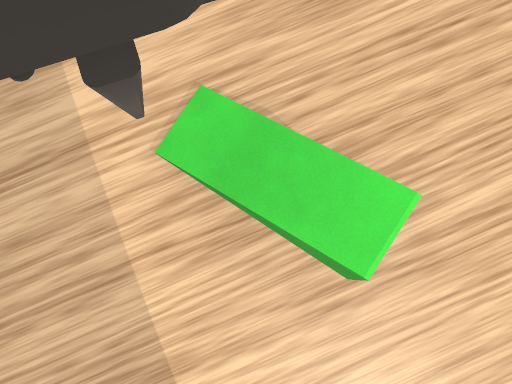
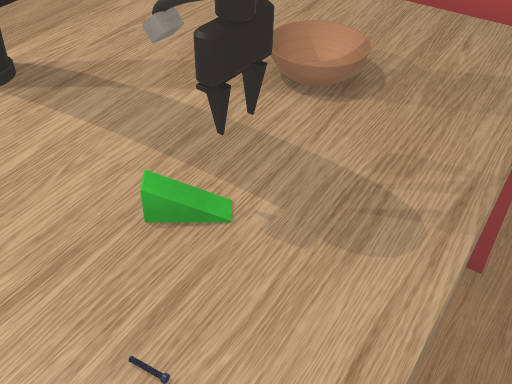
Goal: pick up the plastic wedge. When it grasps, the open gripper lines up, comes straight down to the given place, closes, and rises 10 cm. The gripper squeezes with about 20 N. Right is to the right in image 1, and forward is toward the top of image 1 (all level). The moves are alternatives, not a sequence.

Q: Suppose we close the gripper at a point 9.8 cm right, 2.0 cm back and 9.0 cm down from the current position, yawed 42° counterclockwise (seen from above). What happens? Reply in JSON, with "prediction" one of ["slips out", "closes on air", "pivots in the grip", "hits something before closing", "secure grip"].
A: {"prediction": "secure grip"}

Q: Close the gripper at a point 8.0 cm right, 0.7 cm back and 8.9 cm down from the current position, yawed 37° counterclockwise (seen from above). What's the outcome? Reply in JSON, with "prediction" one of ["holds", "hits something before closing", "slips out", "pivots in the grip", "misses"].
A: {"prediction": "holds"}

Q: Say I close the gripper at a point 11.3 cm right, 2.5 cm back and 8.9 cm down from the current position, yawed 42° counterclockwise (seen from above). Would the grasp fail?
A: No.

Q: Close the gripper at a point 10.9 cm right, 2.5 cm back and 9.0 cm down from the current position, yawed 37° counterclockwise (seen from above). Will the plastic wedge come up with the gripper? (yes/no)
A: yes

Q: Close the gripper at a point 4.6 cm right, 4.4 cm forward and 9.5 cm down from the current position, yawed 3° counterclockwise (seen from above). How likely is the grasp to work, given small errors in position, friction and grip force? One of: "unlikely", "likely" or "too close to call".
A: unlikely

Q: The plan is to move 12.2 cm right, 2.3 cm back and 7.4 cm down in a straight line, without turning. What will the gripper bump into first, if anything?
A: The plastic wedge
